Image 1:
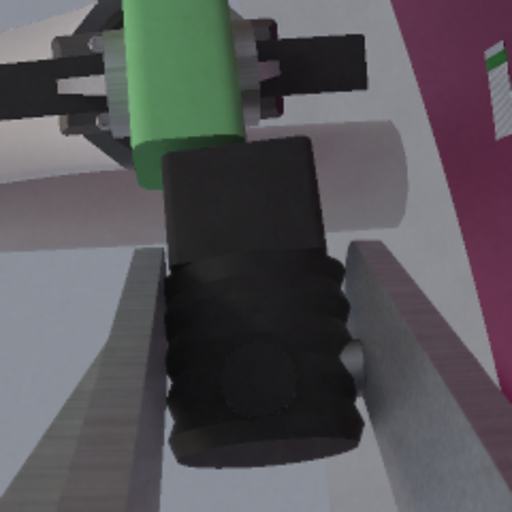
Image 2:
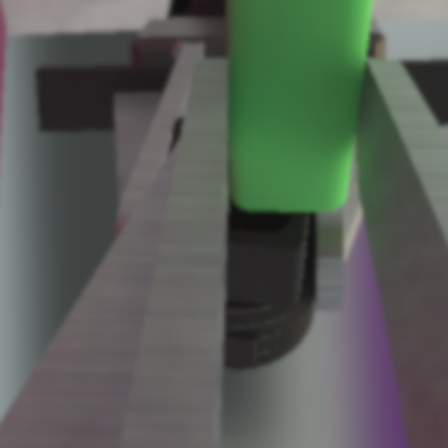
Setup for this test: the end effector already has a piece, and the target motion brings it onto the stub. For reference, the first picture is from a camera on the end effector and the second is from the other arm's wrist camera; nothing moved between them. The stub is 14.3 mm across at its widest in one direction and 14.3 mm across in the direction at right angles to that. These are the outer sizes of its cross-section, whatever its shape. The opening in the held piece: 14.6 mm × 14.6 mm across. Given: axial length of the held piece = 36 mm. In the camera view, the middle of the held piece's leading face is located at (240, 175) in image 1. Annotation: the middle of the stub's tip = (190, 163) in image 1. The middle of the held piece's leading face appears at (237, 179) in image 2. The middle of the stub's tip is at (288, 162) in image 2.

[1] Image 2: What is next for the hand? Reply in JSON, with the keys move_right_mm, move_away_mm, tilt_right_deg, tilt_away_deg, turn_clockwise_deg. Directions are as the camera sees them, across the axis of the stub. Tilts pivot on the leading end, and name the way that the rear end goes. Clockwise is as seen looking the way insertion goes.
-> {"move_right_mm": 6.3, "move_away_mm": 1.8, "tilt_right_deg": 0, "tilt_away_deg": 0, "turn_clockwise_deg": 6}
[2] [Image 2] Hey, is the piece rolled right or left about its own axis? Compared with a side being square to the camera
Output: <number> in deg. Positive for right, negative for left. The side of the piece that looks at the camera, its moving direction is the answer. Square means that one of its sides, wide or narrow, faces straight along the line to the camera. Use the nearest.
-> -7
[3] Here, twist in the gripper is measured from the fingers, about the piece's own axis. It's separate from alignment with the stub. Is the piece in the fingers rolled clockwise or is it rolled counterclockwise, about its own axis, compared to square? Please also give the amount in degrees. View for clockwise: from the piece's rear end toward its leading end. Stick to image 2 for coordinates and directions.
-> 6° counterclockwise
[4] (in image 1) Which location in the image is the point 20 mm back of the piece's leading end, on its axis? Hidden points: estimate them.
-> (256, 323)
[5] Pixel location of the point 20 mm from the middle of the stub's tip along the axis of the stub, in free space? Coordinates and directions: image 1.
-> (203, 312)
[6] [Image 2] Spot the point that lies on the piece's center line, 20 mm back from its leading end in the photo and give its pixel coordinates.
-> (237, 259)
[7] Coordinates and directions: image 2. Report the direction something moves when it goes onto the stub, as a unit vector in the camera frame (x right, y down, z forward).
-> [-0.09, -0.63, -0.77]
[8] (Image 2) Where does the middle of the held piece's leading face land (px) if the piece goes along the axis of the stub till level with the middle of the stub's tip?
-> (237, 173)
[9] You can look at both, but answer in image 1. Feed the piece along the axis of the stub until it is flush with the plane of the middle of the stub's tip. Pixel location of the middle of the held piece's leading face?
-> (239, 165)
